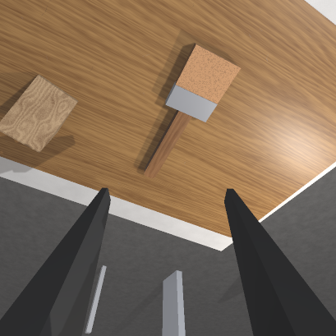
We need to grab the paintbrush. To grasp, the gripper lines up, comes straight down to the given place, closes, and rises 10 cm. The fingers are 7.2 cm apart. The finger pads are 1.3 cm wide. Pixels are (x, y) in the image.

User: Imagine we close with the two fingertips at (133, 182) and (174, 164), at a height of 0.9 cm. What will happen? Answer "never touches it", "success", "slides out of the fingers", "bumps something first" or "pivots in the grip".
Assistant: slides out of the fingers
